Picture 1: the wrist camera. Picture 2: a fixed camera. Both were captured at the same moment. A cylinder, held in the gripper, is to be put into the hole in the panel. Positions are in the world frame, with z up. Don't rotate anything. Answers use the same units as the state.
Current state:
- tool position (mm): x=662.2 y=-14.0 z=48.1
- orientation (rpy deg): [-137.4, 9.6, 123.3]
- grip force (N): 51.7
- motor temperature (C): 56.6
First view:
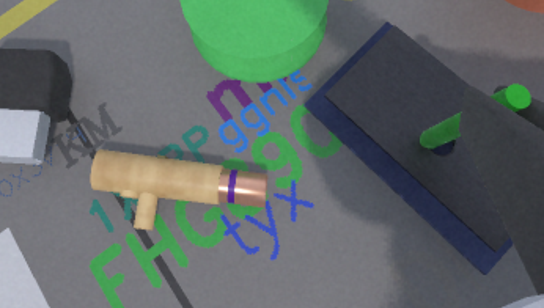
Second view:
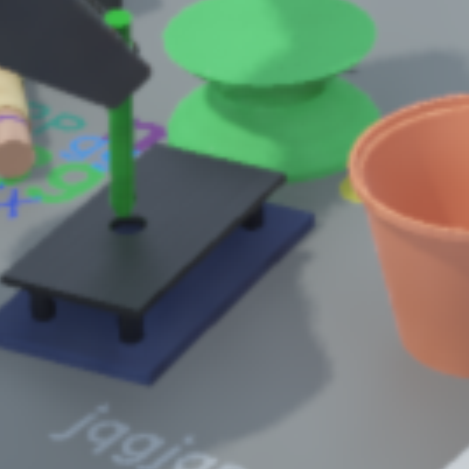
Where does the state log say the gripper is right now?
x=662.2 y=-14.0 z=48.1
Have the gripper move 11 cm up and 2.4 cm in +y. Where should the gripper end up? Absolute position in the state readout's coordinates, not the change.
x=662.2 y=10.0 z=158.1
